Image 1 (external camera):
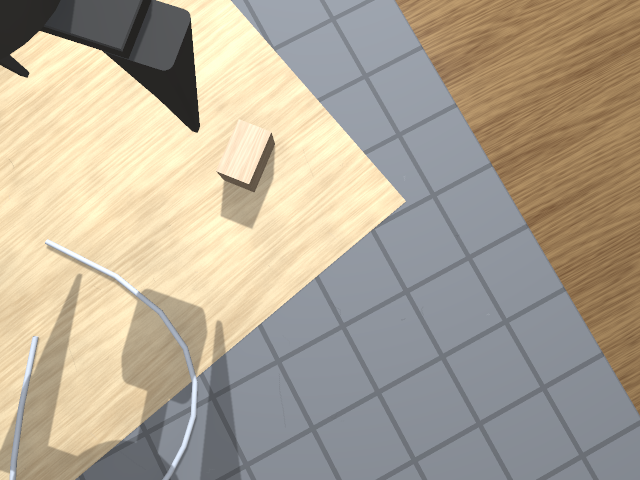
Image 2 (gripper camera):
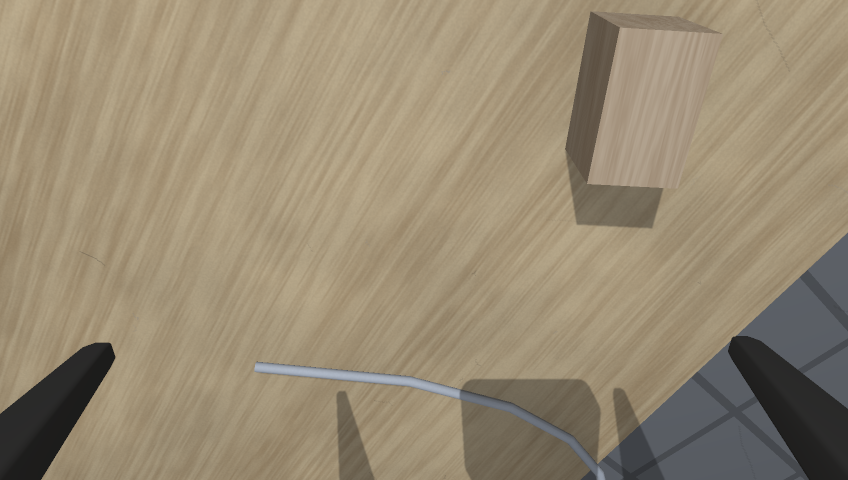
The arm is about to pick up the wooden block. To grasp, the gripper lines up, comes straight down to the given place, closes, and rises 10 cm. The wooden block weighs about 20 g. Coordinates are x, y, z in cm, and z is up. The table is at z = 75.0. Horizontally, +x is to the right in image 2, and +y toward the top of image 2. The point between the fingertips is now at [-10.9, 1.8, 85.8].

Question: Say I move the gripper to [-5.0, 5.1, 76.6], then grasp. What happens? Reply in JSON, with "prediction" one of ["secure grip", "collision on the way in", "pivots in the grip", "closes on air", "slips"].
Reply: {"prediction": "secure grip"}

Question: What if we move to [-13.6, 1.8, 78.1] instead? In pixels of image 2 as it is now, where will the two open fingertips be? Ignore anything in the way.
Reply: [145, 171] and [508, 168]

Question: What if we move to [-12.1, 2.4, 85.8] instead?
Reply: [32, 323] and [667, 317]
